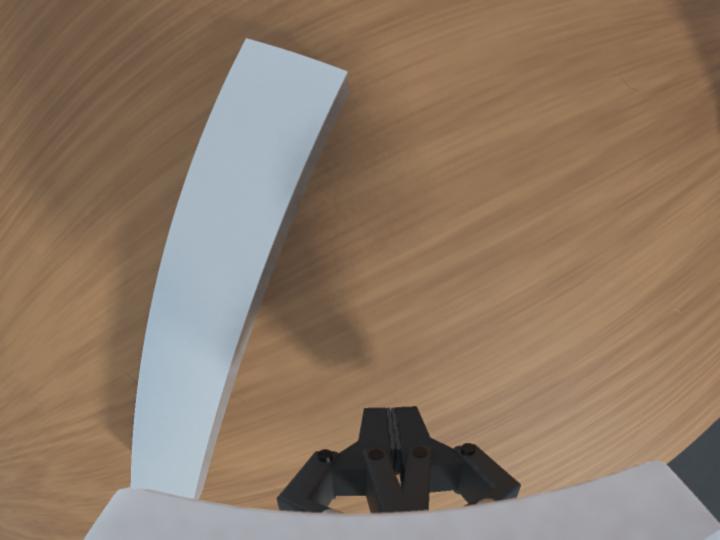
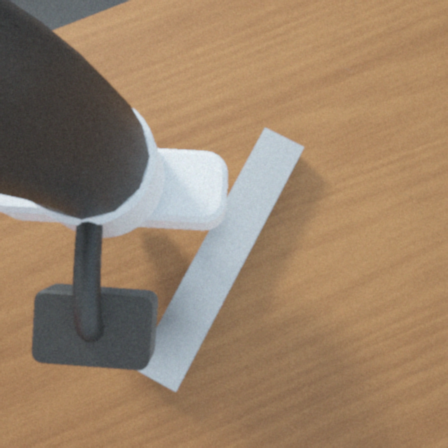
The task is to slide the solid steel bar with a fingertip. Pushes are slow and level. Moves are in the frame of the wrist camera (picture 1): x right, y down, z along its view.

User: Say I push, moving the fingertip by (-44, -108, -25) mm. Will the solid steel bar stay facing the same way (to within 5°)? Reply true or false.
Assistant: false
